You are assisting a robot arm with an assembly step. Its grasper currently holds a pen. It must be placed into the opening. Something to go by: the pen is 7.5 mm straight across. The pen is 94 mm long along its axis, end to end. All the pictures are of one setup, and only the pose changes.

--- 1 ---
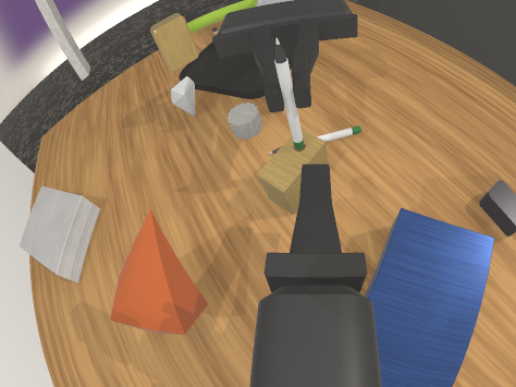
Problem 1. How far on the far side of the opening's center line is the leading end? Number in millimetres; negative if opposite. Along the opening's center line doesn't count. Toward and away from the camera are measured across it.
0.0

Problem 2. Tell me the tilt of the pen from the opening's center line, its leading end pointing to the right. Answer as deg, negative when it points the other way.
0.0

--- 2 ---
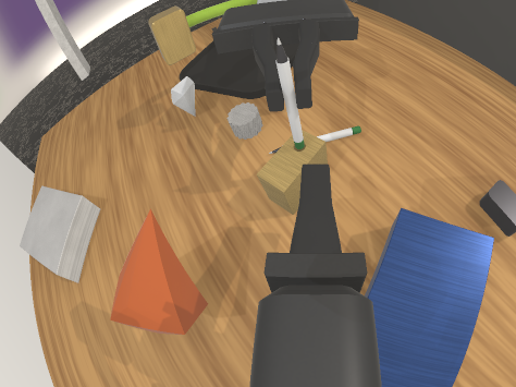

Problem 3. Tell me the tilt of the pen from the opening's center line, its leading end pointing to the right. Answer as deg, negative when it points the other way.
-0.2

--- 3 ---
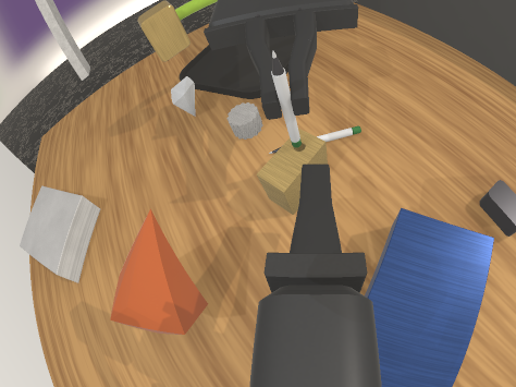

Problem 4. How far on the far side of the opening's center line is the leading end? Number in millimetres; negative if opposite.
1.9

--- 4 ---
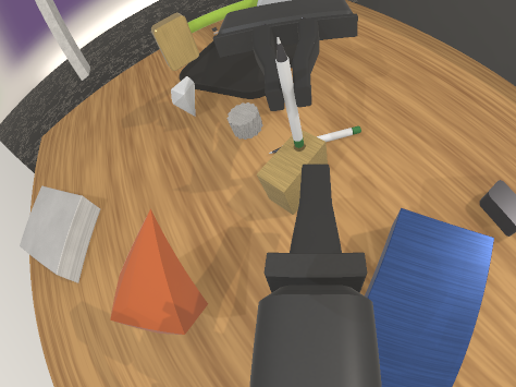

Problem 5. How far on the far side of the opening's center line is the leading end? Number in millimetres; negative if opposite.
1.4

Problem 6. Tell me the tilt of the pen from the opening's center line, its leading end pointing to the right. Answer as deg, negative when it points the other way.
-0.4

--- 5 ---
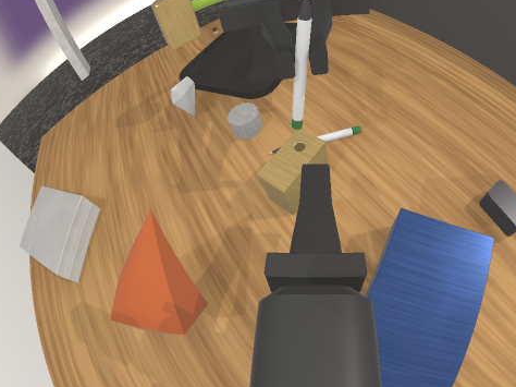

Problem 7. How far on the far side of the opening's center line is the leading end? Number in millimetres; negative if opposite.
-1.1

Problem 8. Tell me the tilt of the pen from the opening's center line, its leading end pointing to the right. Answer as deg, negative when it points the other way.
-11.0

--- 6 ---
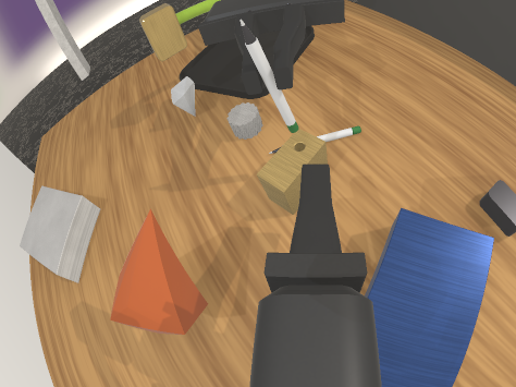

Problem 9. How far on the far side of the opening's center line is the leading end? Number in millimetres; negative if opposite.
5.4

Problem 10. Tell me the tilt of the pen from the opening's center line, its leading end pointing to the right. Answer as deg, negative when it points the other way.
9.5

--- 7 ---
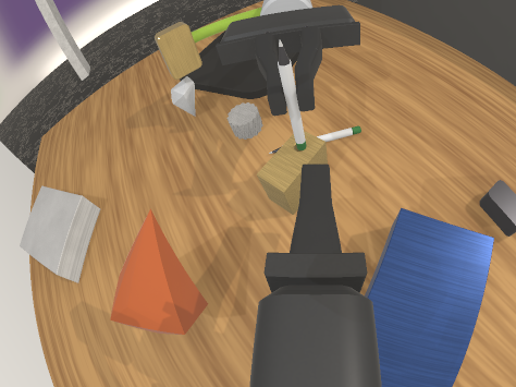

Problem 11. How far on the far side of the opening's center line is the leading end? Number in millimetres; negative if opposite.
-2.0

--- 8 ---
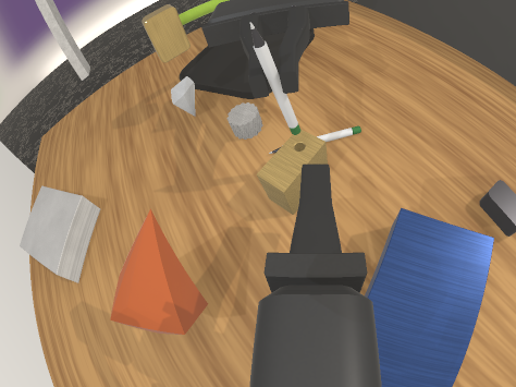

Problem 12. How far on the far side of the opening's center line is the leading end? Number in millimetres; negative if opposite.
4.9

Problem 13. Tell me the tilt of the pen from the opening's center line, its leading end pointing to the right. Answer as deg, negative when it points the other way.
7.0
